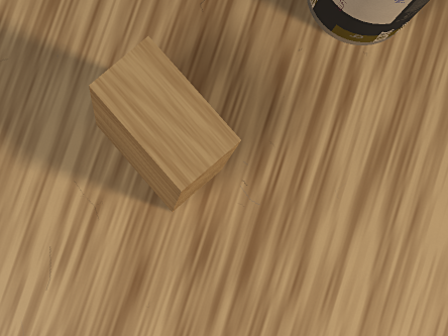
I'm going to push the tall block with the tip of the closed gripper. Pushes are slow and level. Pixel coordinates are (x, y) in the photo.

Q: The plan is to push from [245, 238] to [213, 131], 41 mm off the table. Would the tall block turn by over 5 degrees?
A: Yes.
